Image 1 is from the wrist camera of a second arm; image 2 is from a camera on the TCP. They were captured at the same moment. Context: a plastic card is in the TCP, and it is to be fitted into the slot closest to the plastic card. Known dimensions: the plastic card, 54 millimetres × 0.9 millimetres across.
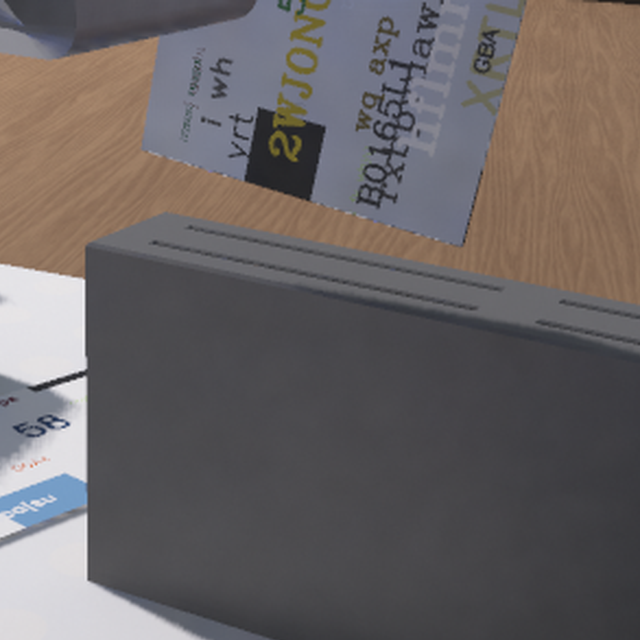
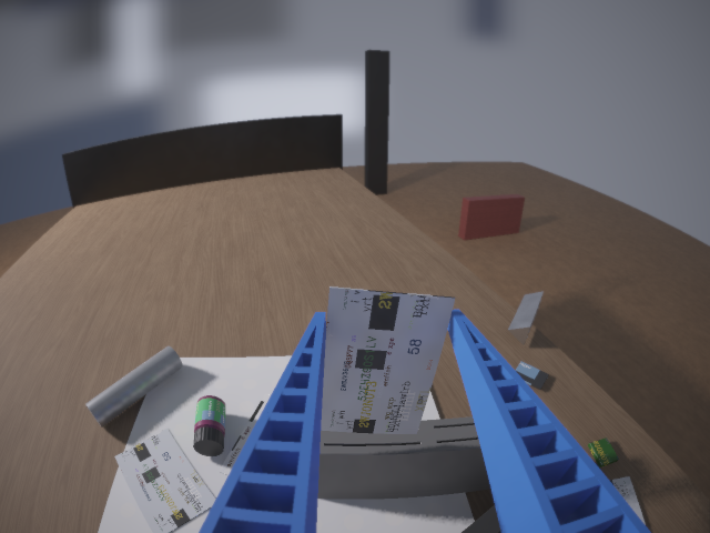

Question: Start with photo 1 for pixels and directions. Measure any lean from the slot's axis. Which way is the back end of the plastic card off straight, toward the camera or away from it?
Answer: Away from the camera, by 3°.

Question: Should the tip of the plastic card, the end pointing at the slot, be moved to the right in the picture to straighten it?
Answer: Yes

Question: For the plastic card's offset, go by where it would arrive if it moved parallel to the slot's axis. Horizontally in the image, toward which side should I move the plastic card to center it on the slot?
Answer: The right.

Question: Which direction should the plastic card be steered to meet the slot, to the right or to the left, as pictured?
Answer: It should be steered to the right.

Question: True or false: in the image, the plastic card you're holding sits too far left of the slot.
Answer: True

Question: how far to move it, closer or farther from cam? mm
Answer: closer, 1.8 mm

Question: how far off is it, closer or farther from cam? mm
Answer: farther, 1.8 mm
